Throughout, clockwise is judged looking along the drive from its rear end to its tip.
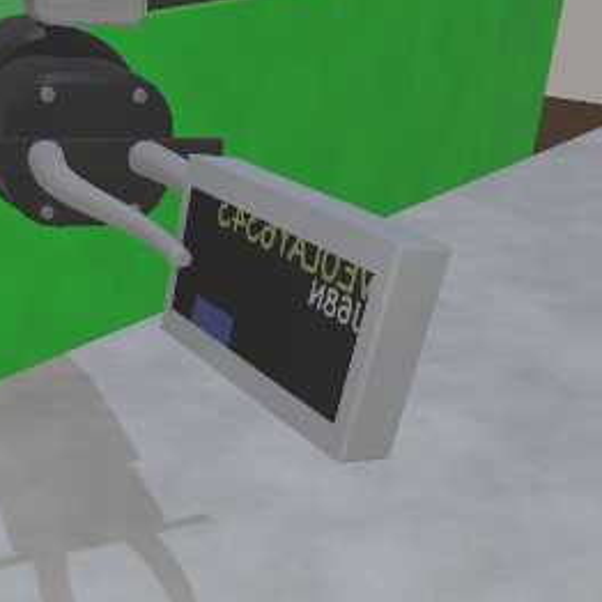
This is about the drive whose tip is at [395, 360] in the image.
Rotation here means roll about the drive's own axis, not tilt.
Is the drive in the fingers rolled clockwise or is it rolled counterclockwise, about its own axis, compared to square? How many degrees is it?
counterclockwise, 6.1°
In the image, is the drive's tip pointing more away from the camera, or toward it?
toward
